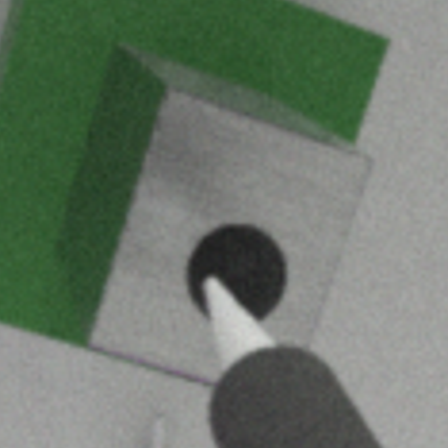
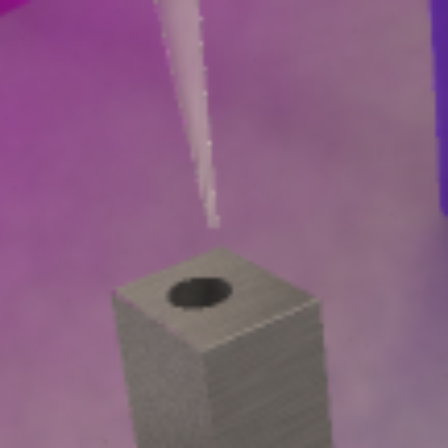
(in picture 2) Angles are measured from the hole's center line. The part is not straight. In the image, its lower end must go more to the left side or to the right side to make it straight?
left

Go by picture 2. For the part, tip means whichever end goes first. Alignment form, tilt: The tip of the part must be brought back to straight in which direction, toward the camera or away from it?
The tip must be brought back 2° away from the camera.

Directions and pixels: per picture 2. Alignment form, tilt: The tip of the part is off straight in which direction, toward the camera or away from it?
The tip is off straight by 2° toward the camera.

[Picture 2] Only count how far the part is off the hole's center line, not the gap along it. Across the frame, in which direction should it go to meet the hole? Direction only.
left

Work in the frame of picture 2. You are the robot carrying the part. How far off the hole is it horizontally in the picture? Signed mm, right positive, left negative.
+4.9 mm

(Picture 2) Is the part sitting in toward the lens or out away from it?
out

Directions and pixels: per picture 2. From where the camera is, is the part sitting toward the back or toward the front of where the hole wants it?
back
